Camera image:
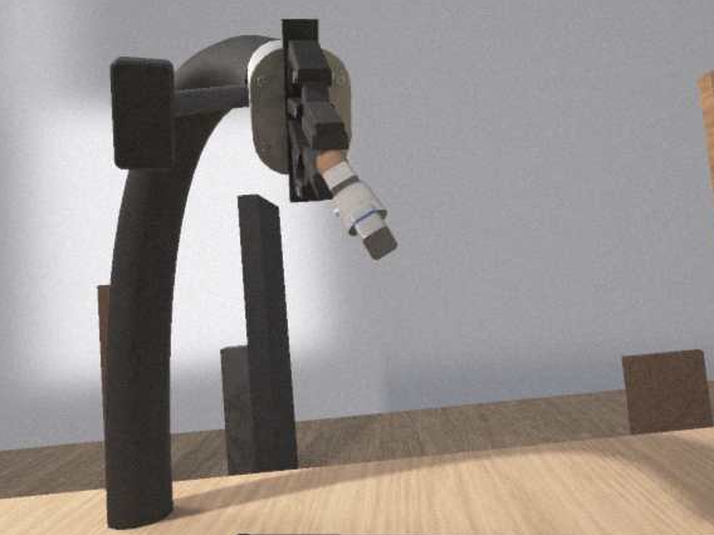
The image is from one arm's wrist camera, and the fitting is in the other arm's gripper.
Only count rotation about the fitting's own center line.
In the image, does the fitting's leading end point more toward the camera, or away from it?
Toward
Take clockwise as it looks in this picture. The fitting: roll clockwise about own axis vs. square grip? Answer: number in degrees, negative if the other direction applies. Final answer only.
-28.9
